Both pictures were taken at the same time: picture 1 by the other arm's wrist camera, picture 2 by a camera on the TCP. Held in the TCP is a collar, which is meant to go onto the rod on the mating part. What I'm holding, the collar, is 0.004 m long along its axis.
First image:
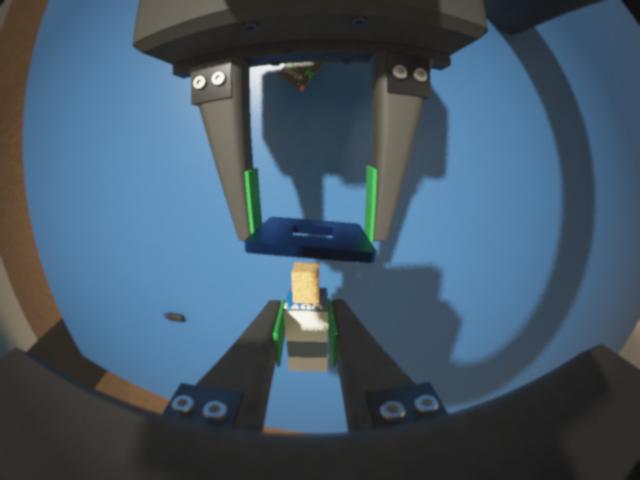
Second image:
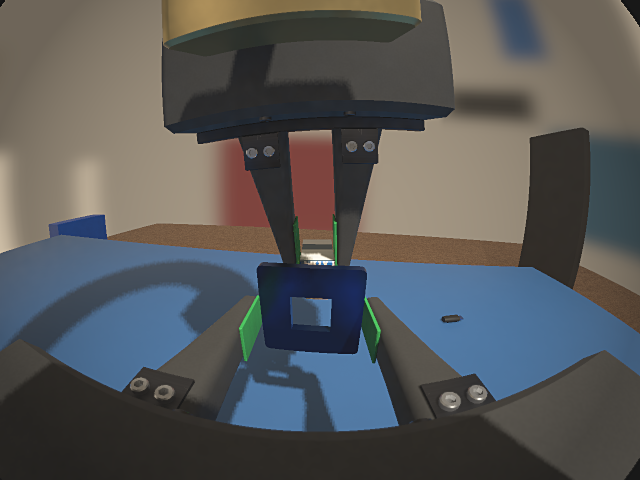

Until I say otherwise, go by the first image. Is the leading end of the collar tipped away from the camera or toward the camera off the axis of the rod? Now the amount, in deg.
0°

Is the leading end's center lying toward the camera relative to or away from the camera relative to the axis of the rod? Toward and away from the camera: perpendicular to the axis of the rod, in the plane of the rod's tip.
Away

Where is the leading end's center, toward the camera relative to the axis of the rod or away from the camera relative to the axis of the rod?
Away

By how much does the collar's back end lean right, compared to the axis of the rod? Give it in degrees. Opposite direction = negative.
5

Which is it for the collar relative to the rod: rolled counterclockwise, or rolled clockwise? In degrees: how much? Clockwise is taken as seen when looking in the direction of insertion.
0°

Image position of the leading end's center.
(312, 240)

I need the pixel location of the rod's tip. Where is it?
(306, 267)

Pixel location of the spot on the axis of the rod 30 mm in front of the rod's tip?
(304, 197)

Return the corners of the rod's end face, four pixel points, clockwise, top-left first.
(294, 262), (319, 262), (318, 272), (291, 272)

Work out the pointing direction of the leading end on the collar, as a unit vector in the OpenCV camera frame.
[-0.07, 0.95, 0.29]

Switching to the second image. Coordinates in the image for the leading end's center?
(311, 309)

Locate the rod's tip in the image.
(317, 289)

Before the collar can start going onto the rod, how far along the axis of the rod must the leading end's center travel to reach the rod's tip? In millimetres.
11 mm

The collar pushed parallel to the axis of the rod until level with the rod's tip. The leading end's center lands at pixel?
(312, 298)

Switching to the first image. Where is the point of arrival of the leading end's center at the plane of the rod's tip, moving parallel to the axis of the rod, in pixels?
(312, 263)

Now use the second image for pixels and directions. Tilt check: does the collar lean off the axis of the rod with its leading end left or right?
Right

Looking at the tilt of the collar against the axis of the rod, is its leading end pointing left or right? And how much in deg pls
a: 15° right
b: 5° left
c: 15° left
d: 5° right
d
